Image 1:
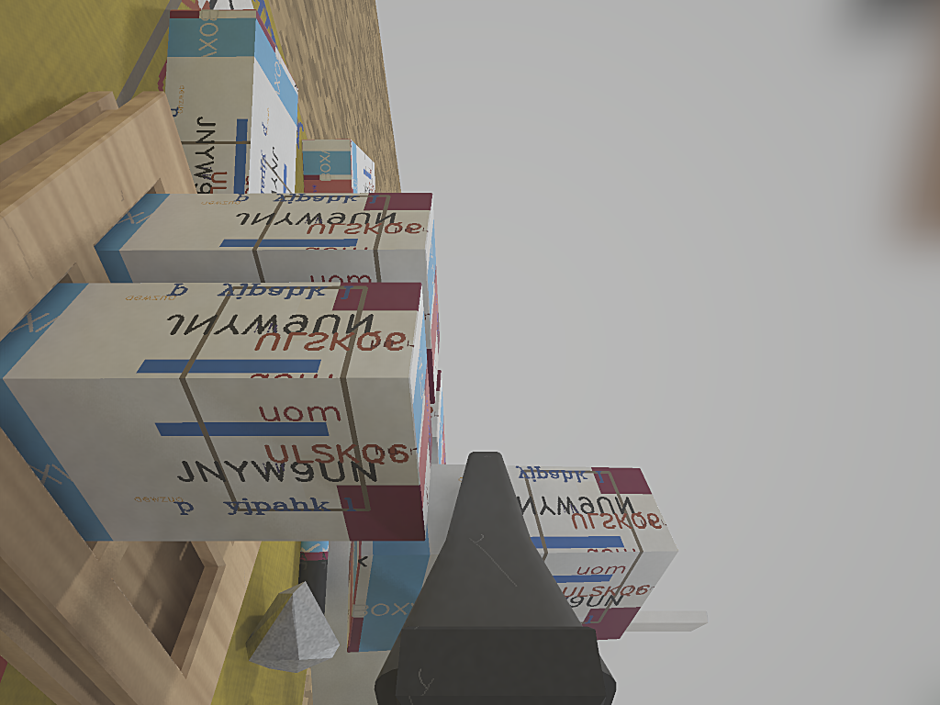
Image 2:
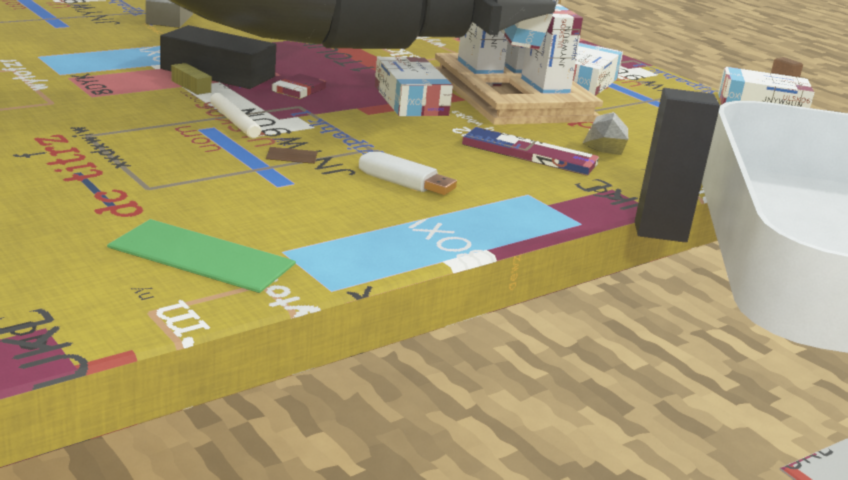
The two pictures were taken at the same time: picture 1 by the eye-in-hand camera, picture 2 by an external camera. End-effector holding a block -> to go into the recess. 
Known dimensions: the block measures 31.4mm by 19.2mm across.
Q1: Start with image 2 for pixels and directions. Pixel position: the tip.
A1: (516, 35)

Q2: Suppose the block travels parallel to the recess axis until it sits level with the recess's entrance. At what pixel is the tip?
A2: (508, 84)

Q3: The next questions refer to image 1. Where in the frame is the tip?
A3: (353, 559)

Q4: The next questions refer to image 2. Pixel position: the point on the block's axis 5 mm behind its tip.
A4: (518, 27)

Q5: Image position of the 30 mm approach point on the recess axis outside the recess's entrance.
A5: (512, 37)

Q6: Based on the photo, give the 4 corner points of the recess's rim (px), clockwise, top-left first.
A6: (479, 76), (509, 76), (532, 93), (501, 93)

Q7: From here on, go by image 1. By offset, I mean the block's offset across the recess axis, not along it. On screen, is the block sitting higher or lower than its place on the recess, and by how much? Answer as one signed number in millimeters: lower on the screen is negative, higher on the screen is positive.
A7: +2.0 mm

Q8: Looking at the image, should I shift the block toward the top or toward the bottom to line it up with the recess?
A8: Shift it toward the bottom of the image.

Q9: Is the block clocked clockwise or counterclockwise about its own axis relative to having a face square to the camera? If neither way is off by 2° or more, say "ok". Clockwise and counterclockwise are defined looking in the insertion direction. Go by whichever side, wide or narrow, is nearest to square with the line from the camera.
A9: clockwise

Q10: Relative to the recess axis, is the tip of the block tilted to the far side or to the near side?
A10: near side

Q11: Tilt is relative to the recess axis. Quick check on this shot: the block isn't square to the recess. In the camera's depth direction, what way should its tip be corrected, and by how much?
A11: Away from the camera, 14°

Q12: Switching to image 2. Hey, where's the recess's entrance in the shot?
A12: (505, 84)

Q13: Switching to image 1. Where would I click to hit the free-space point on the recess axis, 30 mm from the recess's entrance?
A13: (343, 570)

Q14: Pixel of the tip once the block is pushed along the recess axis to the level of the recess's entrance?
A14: (184, 559)

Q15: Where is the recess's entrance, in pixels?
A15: (179, 570)

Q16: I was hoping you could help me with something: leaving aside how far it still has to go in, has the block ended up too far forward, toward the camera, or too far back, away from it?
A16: back

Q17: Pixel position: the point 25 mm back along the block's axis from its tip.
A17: (483, 557)

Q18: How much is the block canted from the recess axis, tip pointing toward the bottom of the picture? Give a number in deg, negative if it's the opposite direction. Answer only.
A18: 1

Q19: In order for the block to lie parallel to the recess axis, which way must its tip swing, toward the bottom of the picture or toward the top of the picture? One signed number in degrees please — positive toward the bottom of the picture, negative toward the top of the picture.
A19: -1
